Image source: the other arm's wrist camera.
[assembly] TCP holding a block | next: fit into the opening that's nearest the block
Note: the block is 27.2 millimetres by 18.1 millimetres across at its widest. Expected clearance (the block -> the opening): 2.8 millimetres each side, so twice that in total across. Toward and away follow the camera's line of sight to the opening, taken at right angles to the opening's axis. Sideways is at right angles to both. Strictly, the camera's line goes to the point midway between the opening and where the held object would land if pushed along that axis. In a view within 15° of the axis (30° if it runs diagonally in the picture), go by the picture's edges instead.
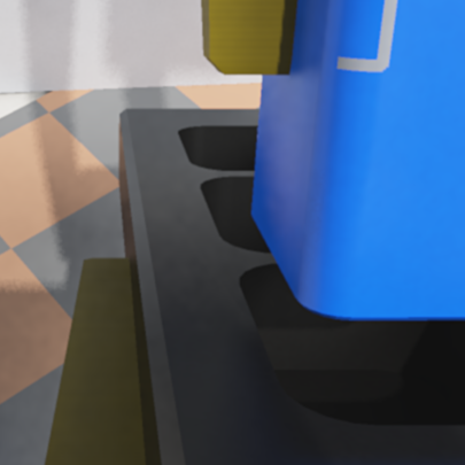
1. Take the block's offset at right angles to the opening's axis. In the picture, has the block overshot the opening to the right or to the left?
It has overshot to the left.
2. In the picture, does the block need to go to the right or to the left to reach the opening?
It needs to go to the right.
